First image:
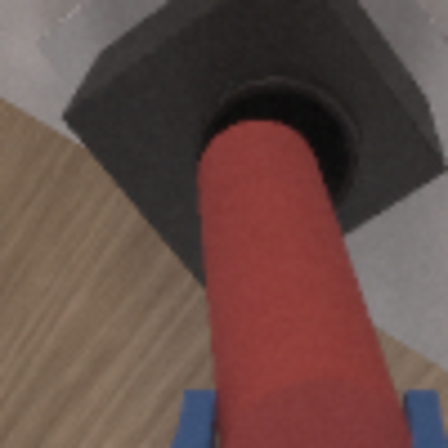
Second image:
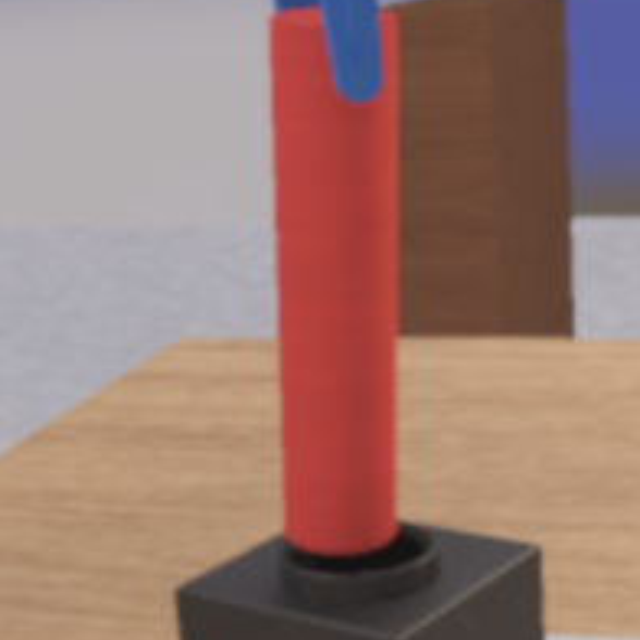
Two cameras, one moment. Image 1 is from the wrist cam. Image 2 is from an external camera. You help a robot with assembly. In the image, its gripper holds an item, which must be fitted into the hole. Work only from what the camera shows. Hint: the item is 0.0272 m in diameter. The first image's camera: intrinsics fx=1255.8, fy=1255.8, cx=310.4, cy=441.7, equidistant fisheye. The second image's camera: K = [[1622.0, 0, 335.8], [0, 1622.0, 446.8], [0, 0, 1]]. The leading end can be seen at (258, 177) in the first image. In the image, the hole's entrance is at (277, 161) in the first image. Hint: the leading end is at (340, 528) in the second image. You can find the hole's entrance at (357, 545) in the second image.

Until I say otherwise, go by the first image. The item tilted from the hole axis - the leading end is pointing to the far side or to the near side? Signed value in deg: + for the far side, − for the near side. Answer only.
2
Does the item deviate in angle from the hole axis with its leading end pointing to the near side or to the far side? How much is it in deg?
far side, 2°
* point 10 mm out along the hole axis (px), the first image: (276, 176)
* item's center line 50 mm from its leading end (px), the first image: (276, 264)
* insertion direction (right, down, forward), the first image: [0.00, -0.54, 0.84]
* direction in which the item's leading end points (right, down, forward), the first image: [-0.11, -0.52, 0.85]
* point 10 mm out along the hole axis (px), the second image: (354, 506)
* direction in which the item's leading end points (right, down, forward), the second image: [0.01, 0.92, 0.39]
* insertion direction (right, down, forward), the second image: [0.07, 0.95, 0.30]
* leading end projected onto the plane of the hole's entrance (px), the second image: (341, 542)
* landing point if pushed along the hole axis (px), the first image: (258, 172)
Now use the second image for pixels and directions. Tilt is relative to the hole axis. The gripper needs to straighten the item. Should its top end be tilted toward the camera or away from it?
away
